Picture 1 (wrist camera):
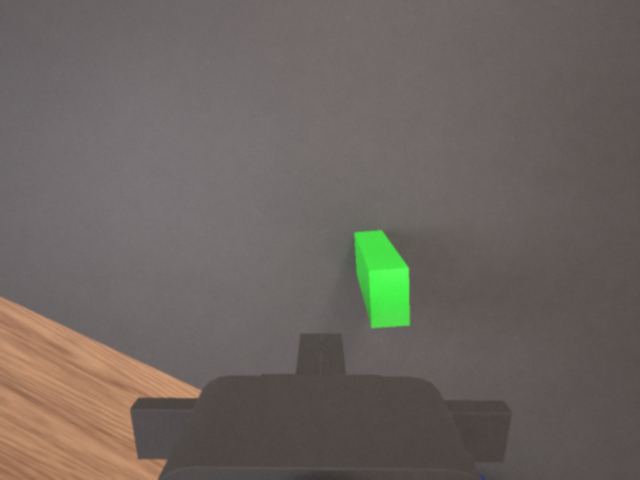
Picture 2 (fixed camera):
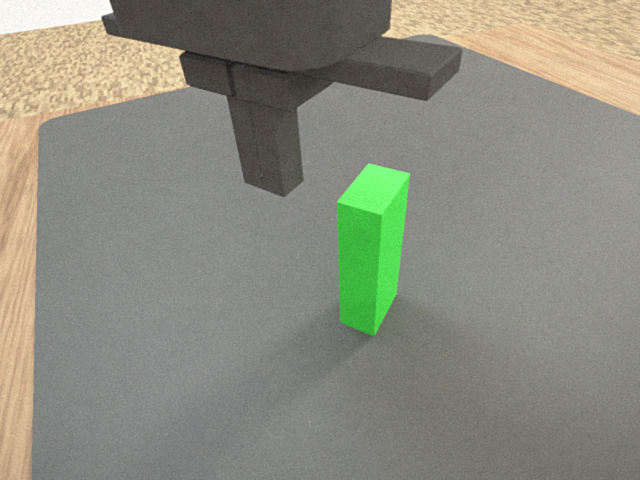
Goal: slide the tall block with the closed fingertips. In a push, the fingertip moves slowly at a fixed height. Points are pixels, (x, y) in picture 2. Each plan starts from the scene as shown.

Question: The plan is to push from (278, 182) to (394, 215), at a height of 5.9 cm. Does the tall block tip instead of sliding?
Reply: Yes.

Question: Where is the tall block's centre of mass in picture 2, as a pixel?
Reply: (371, 255)

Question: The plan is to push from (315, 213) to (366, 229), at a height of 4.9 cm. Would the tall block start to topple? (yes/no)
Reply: yes
